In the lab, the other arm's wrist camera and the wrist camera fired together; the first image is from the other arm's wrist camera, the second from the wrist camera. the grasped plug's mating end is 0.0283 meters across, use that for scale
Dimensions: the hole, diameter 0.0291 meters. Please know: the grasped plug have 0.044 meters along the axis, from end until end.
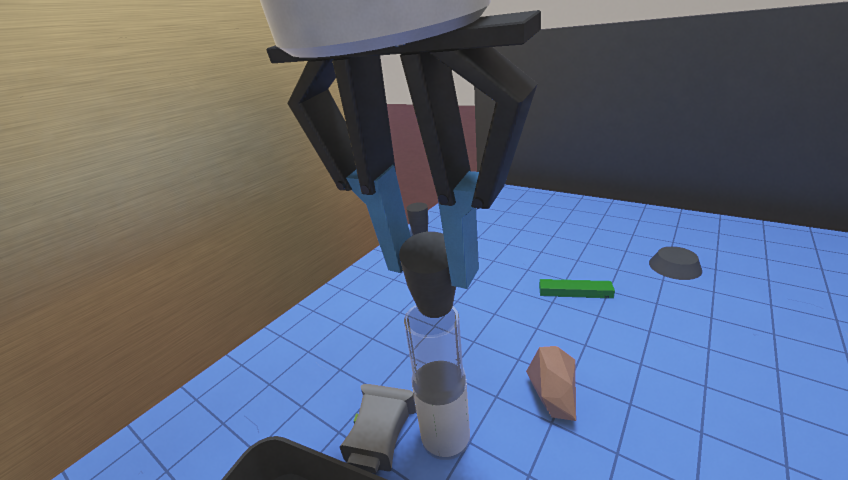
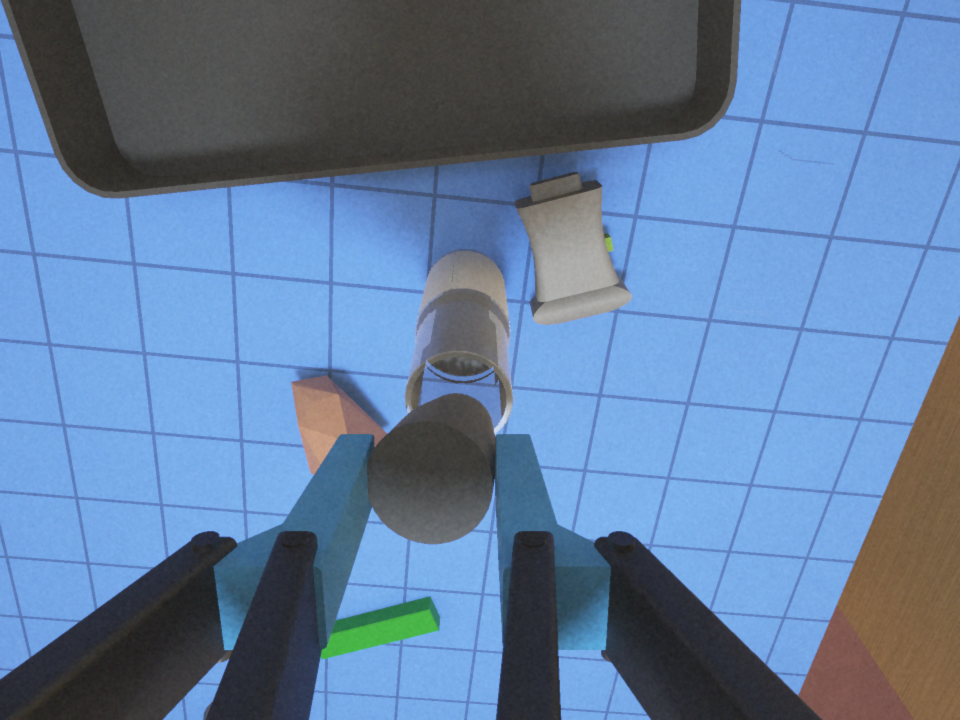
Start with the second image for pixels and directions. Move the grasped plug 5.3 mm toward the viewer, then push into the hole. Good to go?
No. Swing the grasped plug's tail end 8° to the right and 12° away from the viewer, pivoting on its leading end. Then make that move, and guide it straight in.
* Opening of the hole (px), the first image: x=431, y=317
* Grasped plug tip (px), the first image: x=435, y=302
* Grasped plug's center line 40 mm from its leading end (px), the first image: x=428, y=256
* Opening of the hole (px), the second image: x=458, y=401
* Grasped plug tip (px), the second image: x=456, y=428
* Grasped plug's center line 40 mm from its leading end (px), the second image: x=431, y=477
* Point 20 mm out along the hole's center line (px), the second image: x=456, y=434
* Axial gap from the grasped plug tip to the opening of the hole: 7.3 mm
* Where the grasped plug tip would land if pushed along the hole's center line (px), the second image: x=457, y=416
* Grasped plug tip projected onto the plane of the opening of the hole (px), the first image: x=436, y=312
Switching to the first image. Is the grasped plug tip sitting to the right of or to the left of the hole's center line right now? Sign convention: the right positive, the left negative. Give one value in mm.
+3.2
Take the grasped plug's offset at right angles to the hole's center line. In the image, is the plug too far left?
No
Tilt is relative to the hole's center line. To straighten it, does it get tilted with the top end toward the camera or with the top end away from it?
Top away
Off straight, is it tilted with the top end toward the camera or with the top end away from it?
Top toward
